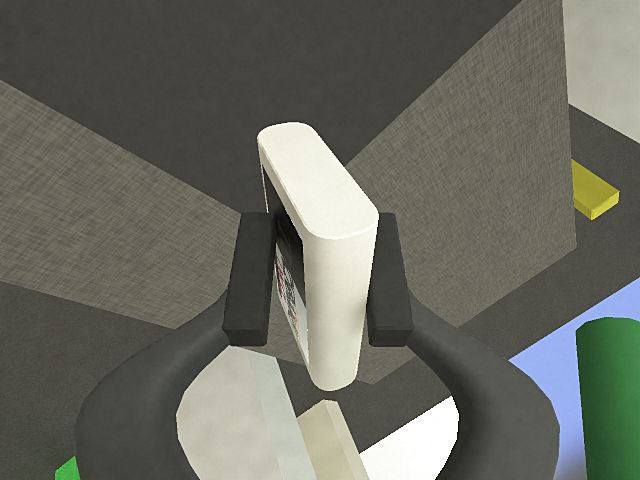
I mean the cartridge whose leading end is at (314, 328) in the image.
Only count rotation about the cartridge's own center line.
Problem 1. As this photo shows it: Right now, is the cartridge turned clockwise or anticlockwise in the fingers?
Anticlockwise
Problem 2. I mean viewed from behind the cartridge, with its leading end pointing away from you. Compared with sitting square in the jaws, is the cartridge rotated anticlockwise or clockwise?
Anticlockwise
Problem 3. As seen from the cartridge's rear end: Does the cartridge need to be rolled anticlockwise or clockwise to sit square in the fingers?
Clockwise
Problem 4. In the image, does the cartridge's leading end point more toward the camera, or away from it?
Away
